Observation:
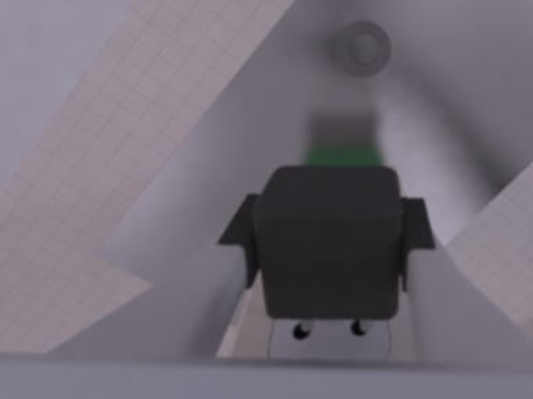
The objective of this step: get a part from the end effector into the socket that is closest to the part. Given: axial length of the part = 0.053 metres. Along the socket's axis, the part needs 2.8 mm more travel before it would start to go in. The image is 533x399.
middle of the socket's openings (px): [330, 329]
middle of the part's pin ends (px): [337, 325]
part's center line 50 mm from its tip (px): [331, 194]

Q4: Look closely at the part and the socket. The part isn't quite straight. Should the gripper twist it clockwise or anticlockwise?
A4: anticlockwise

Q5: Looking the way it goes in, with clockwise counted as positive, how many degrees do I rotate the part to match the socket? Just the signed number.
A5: -5

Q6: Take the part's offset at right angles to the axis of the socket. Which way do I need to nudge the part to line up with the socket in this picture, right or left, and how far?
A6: Left, 2.1 mm

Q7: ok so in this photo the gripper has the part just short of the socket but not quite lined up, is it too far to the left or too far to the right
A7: too far to the right

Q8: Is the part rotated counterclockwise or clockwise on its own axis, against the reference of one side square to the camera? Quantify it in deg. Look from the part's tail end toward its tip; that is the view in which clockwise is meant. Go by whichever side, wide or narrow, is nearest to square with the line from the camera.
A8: clockwise, 9 deg

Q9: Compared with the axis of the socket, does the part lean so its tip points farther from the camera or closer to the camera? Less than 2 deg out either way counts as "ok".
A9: ok

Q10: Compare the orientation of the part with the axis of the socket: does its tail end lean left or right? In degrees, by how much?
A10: left, 1 deg

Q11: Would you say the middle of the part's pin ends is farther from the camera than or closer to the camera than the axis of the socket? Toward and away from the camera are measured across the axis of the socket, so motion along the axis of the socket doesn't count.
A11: closer

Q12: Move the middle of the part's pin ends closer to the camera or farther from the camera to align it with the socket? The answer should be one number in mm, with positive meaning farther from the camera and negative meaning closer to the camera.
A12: 1.3
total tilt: 2 deg
